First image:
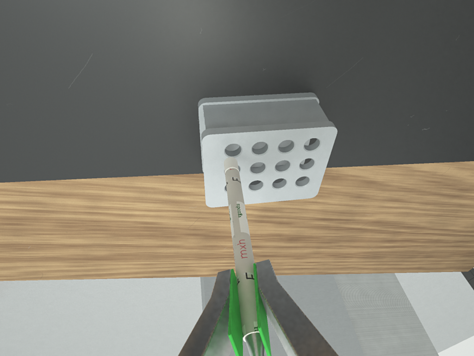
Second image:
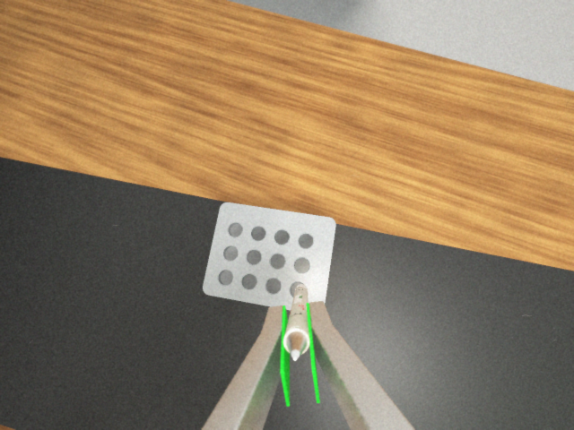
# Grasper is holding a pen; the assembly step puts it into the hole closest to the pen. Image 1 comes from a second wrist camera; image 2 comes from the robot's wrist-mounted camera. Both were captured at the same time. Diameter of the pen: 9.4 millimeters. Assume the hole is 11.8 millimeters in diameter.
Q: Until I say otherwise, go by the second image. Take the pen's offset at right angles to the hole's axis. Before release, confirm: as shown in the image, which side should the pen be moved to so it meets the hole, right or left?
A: Left
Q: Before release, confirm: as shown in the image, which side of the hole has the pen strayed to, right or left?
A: Right
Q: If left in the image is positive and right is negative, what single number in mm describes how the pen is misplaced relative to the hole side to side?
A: -3.4 mm
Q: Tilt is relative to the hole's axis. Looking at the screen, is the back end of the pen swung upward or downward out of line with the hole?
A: downward
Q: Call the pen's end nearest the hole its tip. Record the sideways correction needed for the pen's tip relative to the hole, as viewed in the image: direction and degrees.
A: Right, 2°
